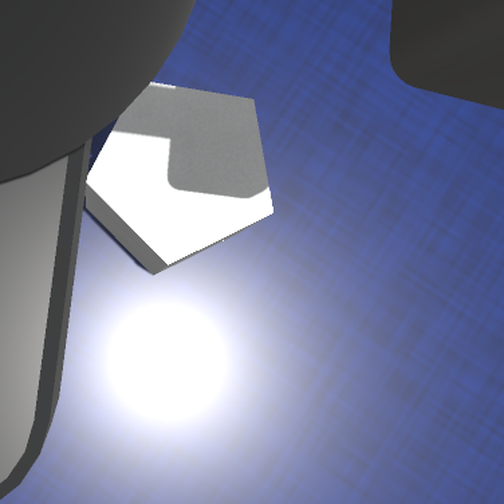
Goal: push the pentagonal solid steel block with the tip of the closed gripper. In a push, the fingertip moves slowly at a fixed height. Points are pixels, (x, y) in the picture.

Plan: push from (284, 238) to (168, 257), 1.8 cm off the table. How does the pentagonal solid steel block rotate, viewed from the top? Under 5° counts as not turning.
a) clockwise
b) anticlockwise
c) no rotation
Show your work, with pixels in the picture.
In the picture, it goes mostly left.
The center of mass is at (174, 182).
The push's line passes below the center of mass.
Pushing left, below the center of mass, turns it clockwise.
Answer: a
